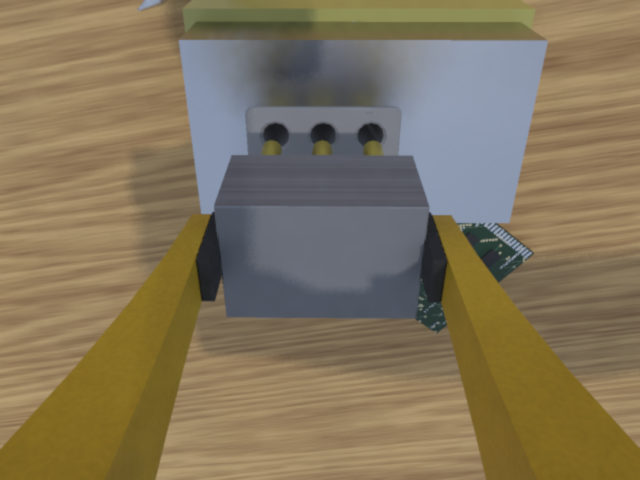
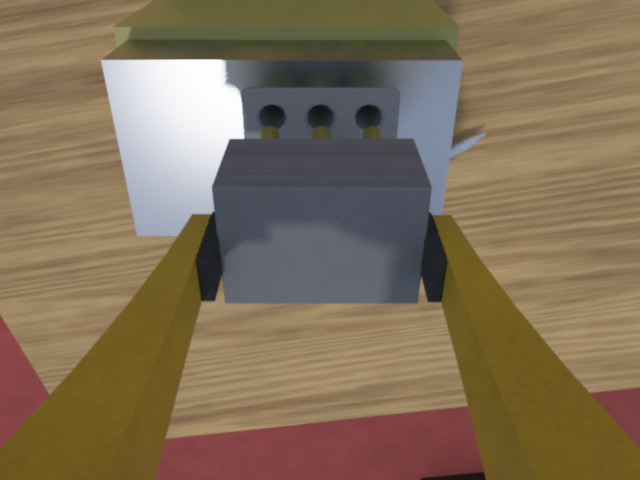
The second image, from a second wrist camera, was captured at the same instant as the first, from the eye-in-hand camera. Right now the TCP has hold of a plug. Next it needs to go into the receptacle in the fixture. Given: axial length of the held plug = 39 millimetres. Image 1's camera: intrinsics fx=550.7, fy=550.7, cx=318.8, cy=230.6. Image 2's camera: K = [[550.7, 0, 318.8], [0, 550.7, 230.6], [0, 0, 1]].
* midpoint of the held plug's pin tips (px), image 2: [321, 158]
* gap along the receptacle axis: 9.7 mm
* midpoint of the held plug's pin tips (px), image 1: [322, 172]
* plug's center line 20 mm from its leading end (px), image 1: [321, 213]
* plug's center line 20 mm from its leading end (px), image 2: [321, 198]
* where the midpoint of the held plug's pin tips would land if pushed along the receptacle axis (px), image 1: [322, 156]
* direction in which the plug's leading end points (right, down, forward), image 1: [0.01, -0.53, 0.85]
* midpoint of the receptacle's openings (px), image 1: [323, 158]
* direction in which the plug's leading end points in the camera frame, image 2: [0.00, -0.53, 0.85]
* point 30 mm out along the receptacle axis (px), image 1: [323, 216]
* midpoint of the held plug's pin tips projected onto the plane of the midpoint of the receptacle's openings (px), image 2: [321, 143]
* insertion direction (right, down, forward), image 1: [0.00, -0.53, 0.85]
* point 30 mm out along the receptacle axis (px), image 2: [319, 197]
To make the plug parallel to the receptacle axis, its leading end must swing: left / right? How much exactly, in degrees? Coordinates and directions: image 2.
0°
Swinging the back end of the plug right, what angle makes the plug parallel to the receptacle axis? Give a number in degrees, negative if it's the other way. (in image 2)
0
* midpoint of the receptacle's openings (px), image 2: [320, 141]
